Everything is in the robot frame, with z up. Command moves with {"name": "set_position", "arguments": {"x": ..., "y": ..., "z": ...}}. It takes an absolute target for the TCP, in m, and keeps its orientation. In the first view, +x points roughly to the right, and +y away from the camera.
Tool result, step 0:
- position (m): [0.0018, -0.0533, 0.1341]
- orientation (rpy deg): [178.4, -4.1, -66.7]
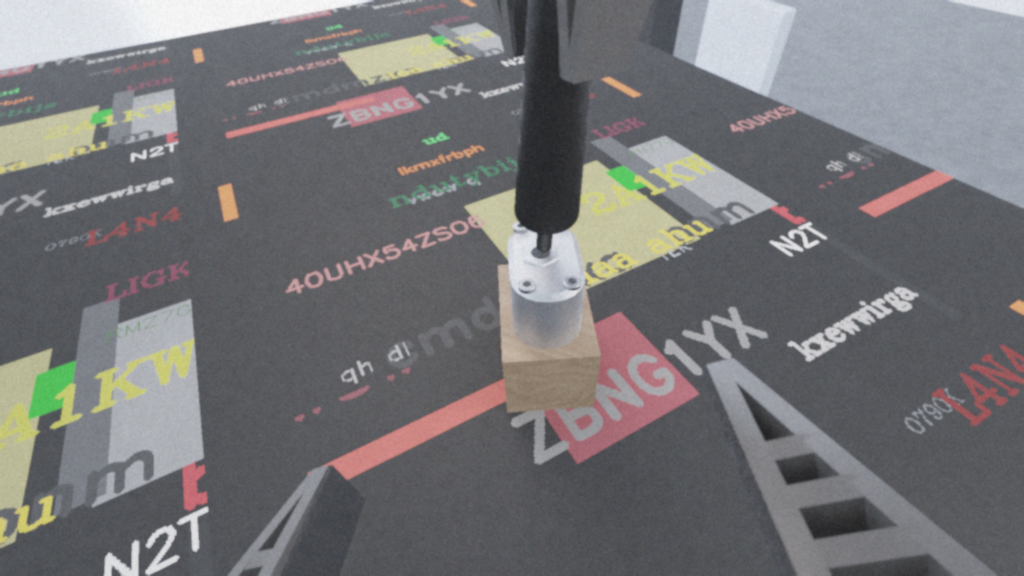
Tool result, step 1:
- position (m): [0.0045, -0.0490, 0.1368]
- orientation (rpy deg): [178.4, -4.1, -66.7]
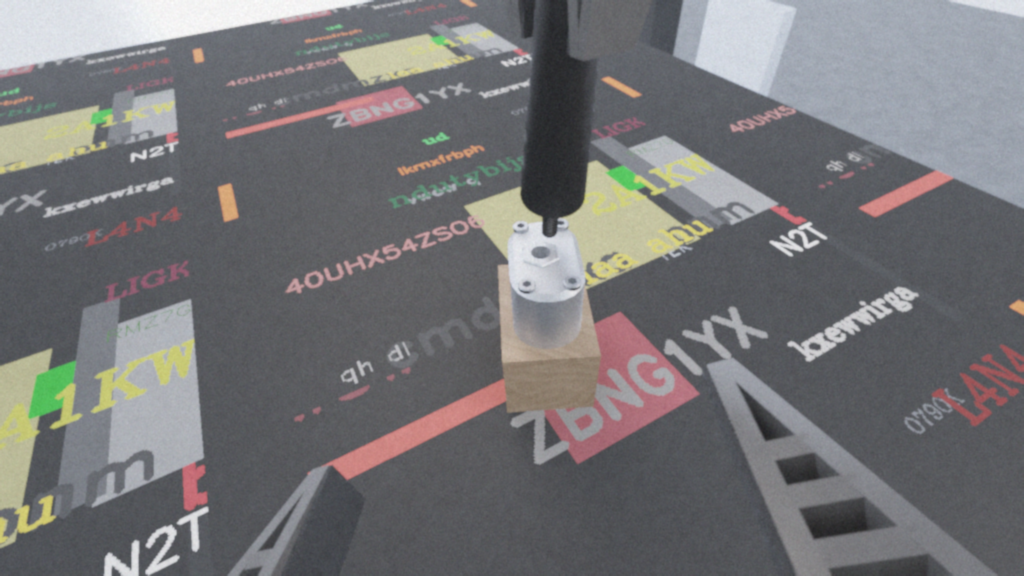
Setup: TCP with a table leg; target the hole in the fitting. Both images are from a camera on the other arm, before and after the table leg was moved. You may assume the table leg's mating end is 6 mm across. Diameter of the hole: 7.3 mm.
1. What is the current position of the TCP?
[0.0045, -0.0490, 0.1368]
